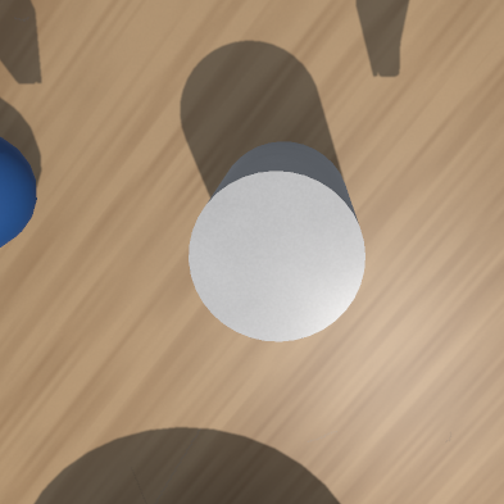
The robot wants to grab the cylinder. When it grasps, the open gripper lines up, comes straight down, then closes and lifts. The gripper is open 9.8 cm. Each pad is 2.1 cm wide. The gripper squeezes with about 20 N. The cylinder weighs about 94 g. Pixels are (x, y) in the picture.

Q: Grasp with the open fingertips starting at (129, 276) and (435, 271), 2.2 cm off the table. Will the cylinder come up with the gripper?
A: Yes.
